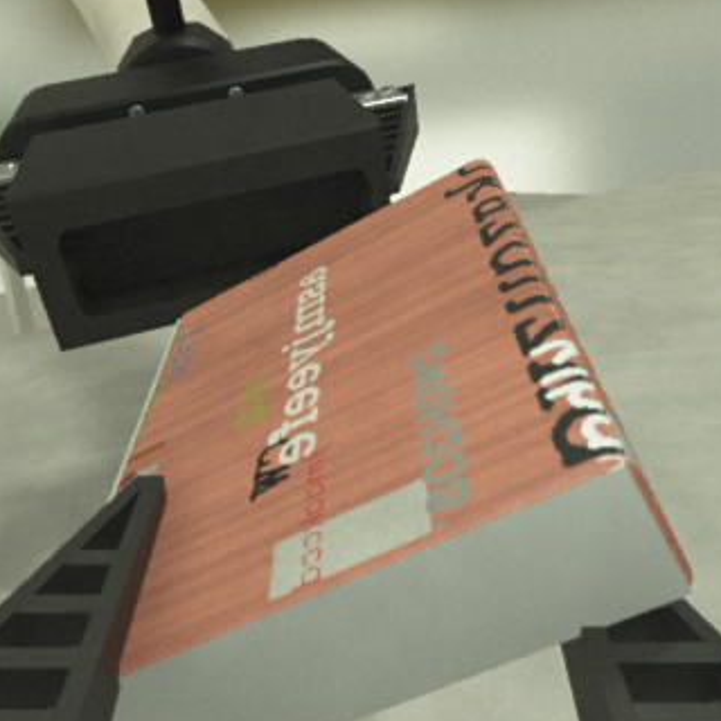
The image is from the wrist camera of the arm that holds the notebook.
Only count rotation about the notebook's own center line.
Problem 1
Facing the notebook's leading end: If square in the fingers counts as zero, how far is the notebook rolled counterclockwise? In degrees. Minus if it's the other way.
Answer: -30
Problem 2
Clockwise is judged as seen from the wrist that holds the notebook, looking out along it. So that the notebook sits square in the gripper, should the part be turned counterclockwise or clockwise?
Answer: clockwise
